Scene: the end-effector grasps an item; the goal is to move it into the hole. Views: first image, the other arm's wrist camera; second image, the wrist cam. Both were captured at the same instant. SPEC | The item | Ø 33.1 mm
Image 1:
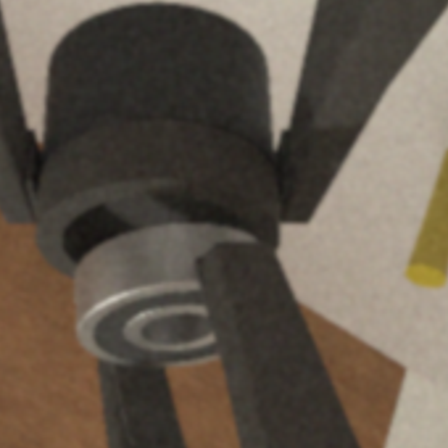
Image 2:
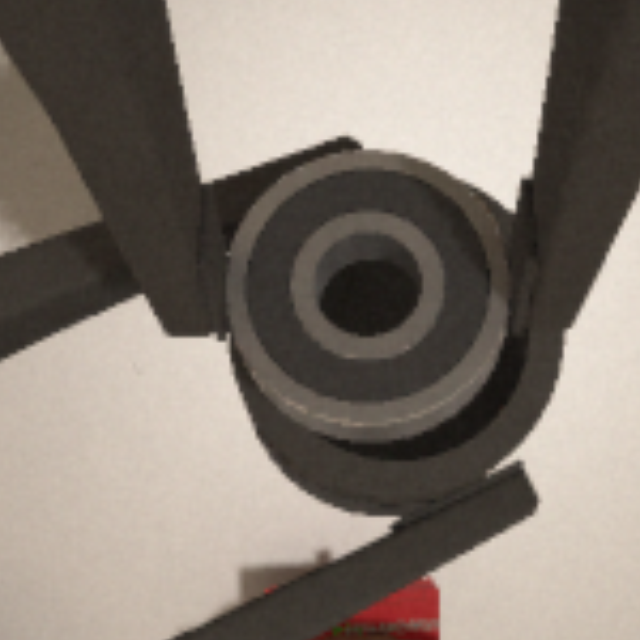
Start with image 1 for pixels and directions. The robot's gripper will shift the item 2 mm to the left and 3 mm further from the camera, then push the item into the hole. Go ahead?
No. Tilt the item's back end 5.3° to the left, pivoting on its leading end. Then make that move, and guide it straight in.
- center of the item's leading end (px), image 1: (172, 274)
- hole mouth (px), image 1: (158, 244)
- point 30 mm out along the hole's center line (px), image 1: (158, 410)
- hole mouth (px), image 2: (396, 328)
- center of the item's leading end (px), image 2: (370, 308)
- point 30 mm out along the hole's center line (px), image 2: (410, 272)
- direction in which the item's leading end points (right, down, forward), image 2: [0.03, 0.23, 0.97]
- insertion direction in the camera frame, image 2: [-0.04, 0.16, 0.99]
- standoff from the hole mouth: 7 mm
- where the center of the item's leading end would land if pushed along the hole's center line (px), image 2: (369, 320)
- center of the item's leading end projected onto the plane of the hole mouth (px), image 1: (172, 237)
